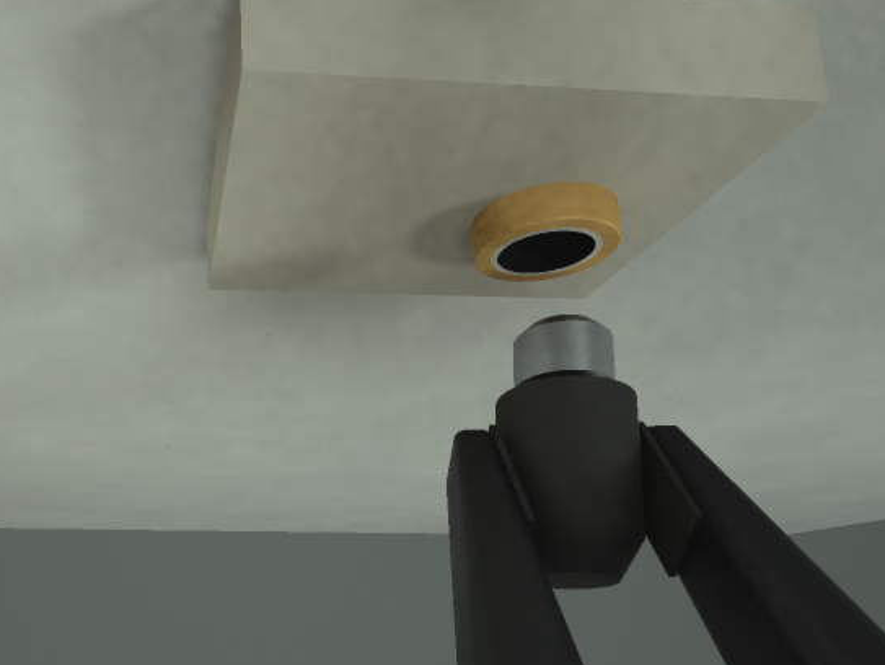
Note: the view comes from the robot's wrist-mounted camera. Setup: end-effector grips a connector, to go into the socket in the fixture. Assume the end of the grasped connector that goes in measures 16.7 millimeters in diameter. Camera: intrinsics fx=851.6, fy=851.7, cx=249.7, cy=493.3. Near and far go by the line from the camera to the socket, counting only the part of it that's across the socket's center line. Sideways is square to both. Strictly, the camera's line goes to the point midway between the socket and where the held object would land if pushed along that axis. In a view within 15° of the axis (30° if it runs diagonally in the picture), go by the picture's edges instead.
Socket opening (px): (545, 252)
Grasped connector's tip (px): (561, 329)
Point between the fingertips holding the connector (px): (557, 452)
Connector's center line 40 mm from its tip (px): (569, 548)
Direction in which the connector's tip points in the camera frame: [0.07, -0.96, 0.27]
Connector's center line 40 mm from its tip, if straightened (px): (581, 553)
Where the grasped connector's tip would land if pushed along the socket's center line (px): (553, 244)
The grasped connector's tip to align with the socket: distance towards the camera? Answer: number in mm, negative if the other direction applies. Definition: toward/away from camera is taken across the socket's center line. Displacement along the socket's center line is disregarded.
-3.2
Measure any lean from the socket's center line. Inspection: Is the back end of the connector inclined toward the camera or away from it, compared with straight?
The back end is inclined 7° toward the camera.
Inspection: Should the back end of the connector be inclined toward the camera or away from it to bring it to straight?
The back end should be inclined 7° away from the camera.
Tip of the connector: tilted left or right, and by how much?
Right by 3°
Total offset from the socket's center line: 3.6 mm
